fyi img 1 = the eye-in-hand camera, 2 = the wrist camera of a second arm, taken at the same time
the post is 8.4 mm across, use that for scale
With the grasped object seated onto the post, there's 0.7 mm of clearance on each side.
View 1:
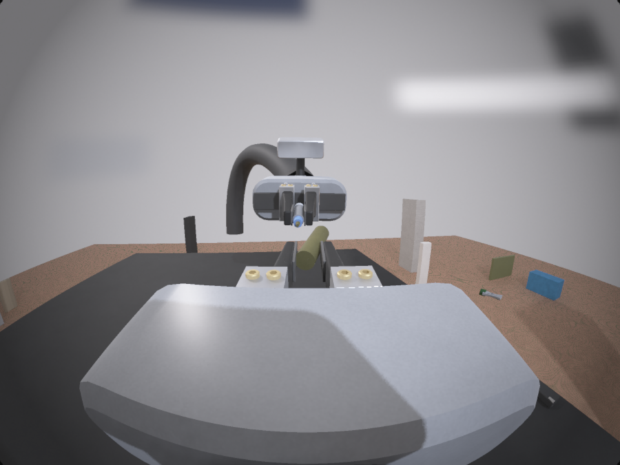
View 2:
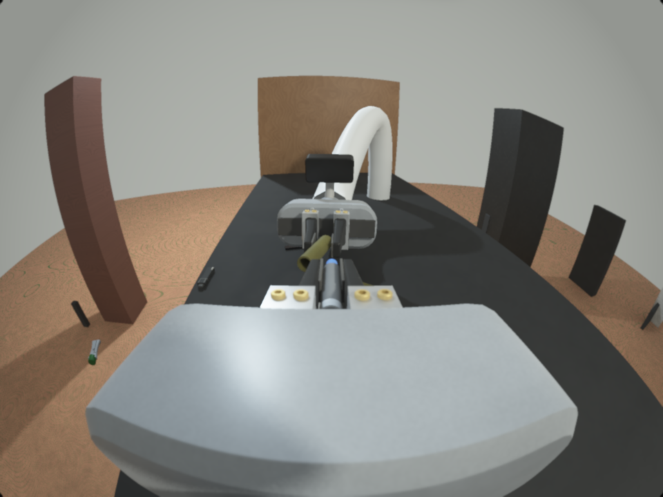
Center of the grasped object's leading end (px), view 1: (321, 232)
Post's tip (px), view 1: (297, 225)
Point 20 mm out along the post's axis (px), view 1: (296, 233)
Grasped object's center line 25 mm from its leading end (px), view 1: (315, 243)
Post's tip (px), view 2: (331, 260)
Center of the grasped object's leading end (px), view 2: (305, 264)
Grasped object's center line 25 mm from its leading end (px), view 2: (315, 253)
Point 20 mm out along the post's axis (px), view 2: (332, 251)
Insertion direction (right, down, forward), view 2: [-0.01, 0.32, -0.95]
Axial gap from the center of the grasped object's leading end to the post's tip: 4.4 mm
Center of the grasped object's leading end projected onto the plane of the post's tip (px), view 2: (304, 266)
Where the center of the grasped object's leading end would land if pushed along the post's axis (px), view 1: (321, 231)
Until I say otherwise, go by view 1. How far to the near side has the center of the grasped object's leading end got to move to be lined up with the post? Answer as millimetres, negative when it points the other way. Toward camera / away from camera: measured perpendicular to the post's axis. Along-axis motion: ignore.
+6.4
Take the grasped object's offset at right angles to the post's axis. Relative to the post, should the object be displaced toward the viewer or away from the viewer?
Toward the viewer
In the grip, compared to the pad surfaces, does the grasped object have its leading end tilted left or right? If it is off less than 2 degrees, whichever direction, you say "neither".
Right
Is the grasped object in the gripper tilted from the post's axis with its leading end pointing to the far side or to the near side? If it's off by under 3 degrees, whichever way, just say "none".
none
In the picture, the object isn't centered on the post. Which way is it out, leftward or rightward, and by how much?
Rightward, 19.0 mm
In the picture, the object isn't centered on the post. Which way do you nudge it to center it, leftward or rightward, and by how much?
Leftward, 19.0 mm
